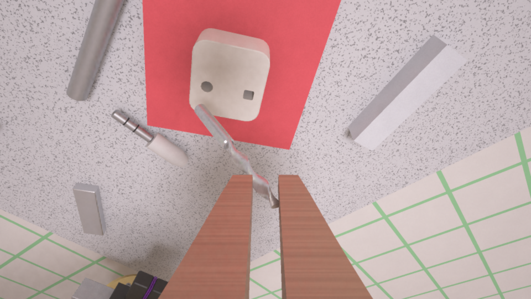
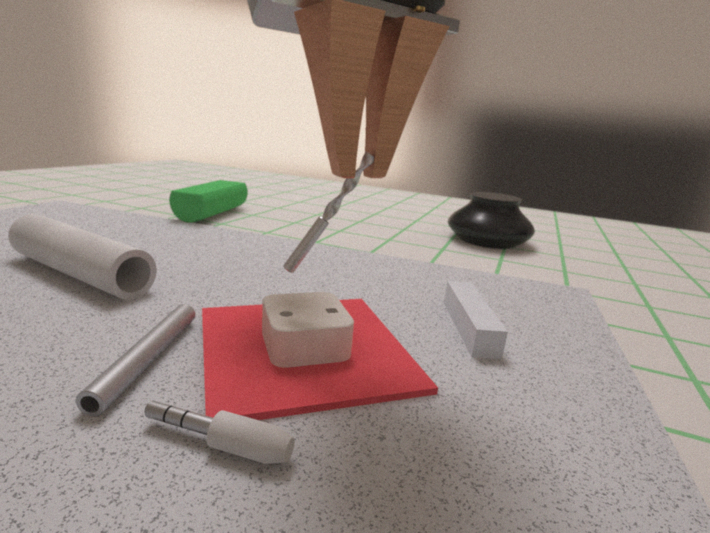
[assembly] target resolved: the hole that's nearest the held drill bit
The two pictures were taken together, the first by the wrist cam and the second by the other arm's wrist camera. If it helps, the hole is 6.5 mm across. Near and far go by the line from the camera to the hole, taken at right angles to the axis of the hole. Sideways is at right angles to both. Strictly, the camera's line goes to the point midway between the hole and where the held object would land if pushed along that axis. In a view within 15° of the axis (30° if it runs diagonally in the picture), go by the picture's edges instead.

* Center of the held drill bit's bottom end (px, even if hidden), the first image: [199, 108]
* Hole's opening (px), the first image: [206, 87]
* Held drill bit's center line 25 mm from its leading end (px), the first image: [223, 138]
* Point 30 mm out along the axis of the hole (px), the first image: [197, 116]
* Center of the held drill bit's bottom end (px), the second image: [287, 270]
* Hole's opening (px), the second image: [286, 313]
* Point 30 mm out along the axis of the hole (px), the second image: [288, 256]
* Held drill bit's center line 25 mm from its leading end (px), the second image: [318, 228]
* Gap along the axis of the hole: 23.0 mm
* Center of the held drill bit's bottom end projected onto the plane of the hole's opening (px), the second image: [286, 313]
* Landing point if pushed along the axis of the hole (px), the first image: [206, 87]
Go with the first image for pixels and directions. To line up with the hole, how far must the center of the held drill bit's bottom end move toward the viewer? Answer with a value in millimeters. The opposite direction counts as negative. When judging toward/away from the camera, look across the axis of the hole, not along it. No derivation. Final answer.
0.0
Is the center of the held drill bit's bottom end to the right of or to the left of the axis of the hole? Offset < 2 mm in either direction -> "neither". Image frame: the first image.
neither
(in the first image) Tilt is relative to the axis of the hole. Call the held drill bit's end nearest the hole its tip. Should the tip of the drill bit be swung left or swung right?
It should be swung right.
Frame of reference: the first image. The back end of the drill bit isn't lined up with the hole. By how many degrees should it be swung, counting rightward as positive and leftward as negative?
-33°
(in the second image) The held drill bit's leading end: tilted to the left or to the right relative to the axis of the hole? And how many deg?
Left, 33 degrees
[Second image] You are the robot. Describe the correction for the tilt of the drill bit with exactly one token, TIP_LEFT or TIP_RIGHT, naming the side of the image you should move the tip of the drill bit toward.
TIP_RIGHT
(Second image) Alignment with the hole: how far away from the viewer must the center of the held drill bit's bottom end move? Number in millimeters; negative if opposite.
0.0
